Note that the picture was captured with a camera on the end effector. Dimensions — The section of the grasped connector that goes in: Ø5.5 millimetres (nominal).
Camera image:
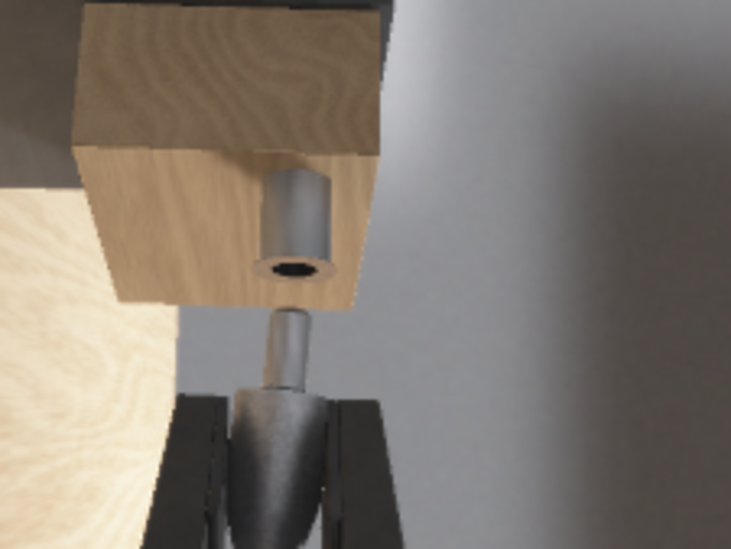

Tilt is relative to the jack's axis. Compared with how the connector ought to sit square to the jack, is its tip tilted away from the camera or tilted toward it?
Toward it

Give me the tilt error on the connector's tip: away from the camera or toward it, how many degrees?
Toward the camera, 6°

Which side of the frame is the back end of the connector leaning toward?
Left

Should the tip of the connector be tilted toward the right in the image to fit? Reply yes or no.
no

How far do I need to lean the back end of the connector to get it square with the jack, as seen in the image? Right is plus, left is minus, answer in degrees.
4°

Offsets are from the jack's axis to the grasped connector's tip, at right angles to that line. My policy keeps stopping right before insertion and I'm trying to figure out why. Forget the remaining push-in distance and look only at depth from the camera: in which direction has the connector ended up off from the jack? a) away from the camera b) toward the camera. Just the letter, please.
a
